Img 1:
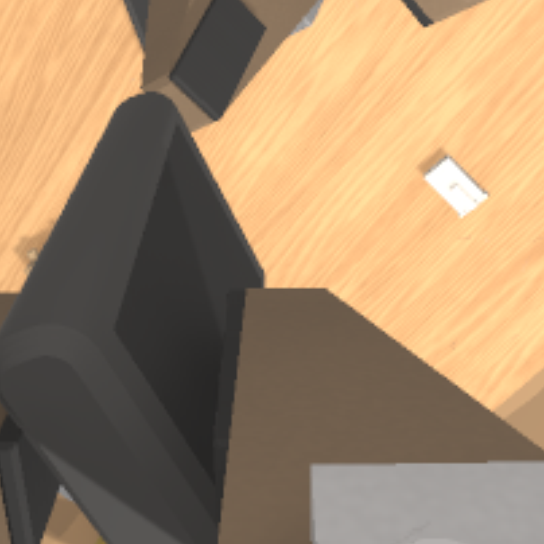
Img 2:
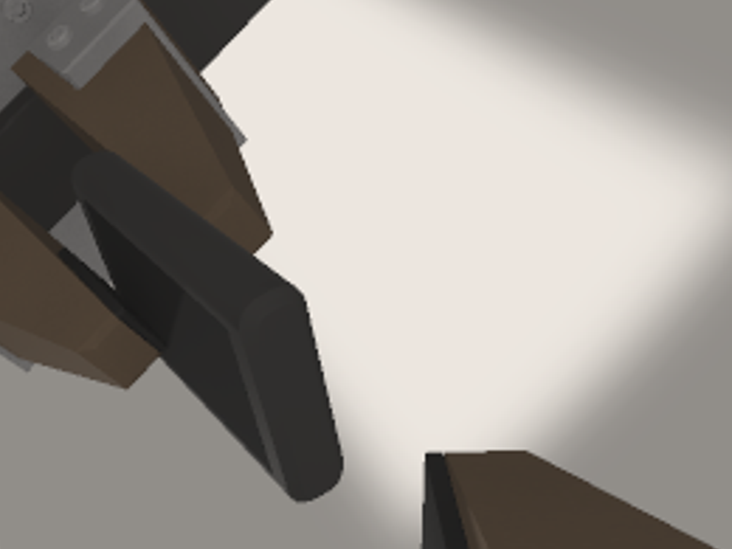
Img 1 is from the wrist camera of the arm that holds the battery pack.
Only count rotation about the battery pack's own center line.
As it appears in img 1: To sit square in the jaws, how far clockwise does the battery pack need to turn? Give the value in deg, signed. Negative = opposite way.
+24
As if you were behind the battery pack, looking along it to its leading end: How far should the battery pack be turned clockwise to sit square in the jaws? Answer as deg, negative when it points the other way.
+24
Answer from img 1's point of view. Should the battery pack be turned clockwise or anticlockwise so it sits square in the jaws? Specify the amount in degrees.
clockwise, 24 deg
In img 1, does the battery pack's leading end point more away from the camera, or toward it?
away
